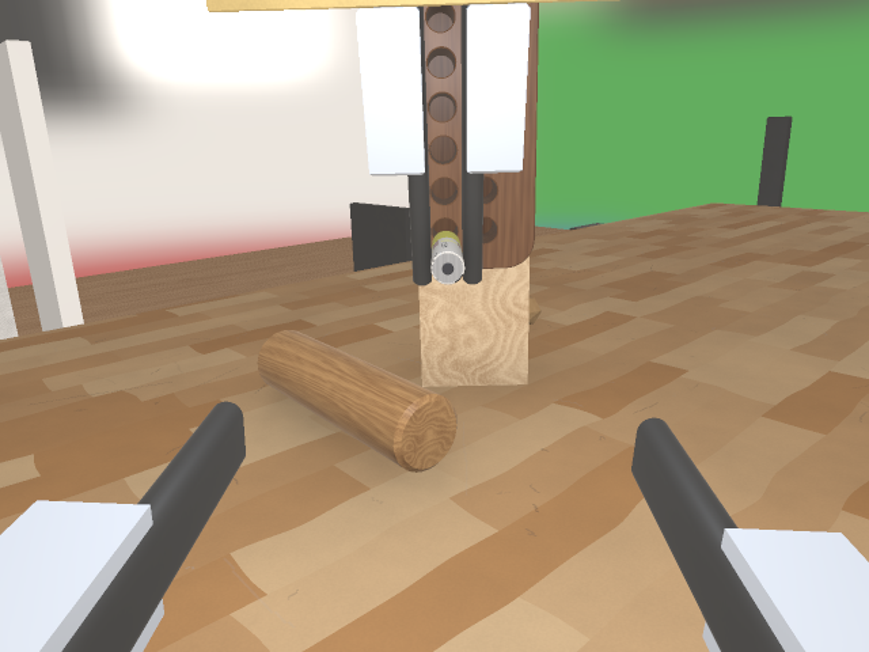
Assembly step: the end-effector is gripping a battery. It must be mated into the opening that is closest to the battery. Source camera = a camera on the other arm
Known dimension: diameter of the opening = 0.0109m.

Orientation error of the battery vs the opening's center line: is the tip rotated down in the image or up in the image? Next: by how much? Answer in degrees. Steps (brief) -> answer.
Tip at (446,244)
30 mm back along its center line: (447,259)
If it were straight, that would be at (447,259)
The difference has a component of 0.0 px up in the image
At about 3.0 px/mm, that's 0.0 / 3.0 = 0.0 mm
Its tail end leans asin(0.0 / 30) = 0° that way
So: 0°
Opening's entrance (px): (445,231)
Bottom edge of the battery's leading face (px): (446,257)
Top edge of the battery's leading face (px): (446,231)
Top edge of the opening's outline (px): (445,218)
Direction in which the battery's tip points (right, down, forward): [0.01, -0.29, 0.96]
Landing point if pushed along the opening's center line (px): (445,231)
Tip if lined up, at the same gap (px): (446,244)
